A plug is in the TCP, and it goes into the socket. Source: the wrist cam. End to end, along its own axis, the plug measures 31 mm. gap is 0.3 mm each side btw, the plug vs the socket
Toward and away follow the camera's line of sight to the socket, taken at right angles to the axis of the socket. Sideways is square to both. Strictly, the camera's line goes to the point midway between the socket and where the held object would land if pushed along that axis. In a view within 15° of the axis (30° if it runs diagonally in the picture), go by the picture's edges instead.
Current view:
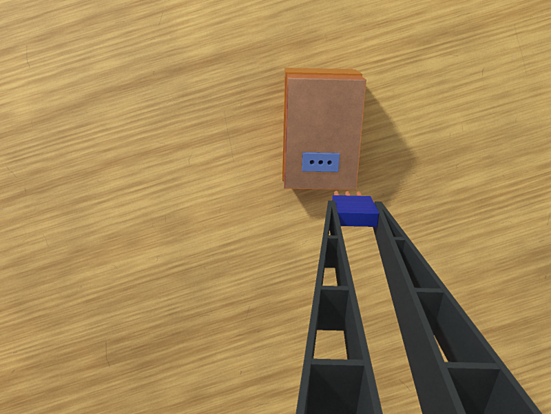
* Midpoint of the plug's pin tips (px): [347, 193]
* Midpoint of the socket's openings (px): [320, 162]
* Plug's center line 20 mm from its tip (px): [353, 209]
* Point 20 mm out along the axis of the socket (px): [323, 172]
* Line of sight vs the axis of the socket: 17 degrees
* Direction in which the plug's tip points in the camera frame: [0.01, -0.37, 0.93]
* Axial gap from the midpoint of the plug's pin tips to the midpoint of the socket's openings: 63 mm
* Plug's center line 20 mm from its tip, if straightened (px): [353, 209]
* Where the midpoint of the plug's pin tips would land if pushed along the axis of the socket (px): [332, 156]
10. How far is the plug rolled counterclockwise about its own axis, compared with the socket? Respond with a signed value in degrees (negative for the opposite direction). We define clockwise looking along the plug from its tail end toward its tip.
0
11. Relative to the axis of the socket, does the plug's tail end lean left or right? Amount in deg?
0 degrees
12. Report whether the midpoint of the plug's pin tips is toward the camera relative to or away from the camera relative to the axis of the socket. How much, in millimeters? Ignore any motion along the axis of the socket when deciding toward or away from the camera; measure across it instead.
1 mm toward
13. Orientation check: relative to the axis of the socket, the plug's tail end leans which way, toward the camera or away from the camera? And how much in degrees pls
0 degrees
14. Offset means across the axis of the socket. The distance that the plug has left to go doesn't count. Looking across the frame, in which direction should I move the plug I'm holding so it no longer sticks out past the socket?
To the left.
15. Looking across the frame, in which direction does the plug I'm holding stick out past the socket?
To the right.
